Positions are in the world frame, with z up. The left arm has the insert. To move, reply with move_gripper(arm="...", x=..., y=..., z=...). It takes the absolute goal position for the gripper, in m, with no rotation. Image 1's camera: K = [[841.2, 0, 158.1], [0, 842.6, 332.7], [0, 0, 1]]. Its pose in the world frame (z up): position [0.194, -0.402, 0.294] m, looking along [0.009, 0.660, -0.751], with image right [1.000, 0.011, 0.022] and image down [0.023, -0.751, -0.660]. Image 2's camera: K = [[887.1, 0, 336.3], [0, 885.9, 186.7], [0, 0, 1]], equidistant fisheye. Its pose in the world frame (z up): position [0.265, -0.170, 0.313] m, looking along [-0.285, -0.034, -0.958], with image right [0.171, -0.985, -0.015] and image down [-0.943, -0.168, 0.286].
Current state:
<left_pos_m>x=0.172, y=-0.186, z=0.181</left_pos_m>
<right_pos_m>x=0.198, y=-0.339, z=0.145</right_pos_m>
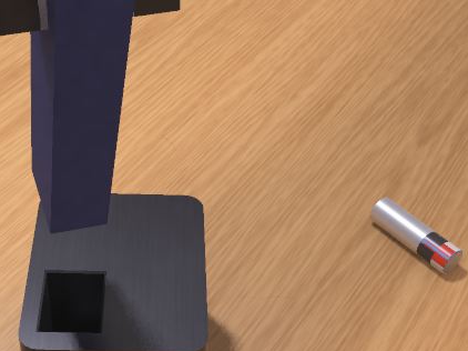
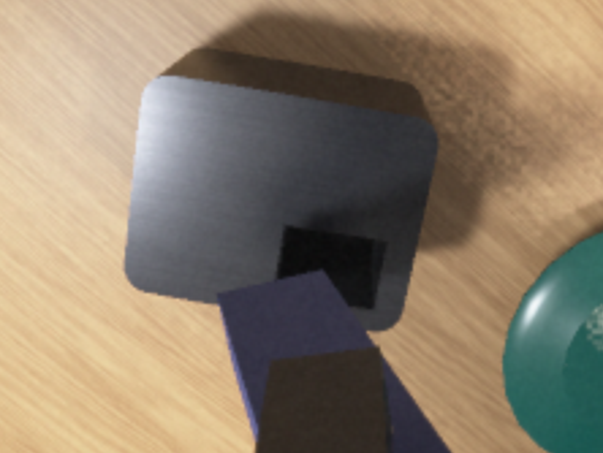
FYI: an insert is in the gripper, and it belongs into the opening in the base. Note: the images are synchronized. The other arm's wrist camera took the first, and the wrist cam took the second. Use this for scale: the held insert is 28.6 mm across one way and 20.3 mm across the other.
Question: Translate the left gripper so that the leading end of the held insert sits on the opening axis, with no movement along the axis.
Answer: move_gripper(arm="left", x=0.172, y=-0.200, z=0.181)
